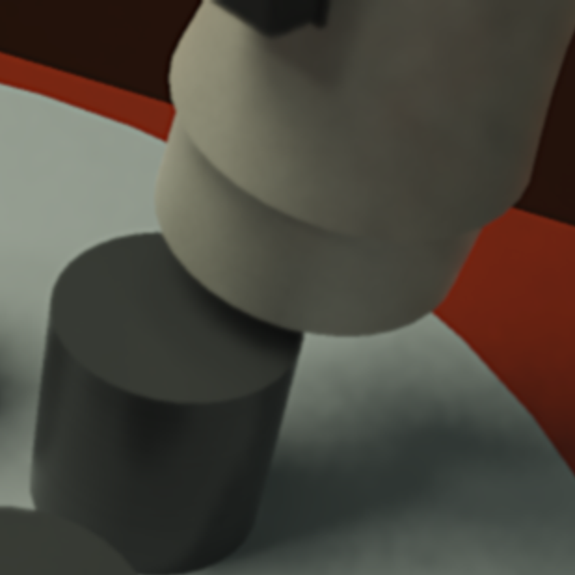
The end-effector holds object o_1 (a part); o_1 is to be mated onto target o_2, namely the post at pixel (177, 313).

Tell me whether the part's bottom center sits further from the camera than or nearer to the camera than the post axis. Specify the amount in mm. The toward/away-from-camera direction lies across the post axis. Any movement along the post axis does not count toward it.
12.3 mm further

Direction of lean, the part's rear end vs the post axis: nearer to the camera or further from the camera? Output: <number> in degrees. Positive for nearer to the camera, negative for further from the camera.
+3

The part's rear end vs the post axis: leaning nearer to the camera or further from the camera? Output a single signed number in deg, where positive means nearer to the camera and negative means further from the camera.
+3

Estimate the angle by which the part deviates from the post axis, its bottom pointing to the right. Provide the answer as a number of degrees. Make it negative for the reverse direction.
-6

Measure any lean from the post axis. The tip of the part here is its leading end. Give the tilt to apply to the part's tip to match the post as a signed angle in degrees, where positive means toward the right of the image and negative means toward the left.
+6°

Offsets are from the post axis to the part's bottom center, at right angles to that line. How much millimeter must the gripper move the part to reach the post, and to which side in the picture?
10.8 mm to the left

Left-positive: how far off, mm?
-10.8 mm

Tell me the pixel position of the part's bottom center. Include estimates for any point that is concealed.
[306, 223]

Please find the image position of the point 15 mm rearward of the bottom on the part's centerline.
[352, 108]

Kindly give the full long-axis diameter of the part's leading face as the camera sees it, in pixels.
313

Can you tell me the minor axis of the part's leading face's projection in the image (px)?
203

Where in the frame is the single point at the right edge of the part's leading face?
[457, 266]

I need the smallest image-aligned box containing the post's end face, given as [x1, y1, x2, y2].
[50, 232, 303, 402]

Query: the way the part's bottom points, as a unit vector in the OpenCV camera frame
[-0.15, 0.59, 0.79]

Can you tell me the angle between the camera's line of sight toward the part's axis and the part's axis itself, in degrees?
50

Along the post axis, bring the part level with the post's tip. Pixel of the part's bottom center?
[297, 258]

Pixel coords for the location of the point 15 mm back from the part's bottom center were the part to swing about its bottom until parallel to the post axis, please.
[336, 100]

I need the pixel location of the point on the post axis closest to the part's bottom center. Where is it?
[183, 278]
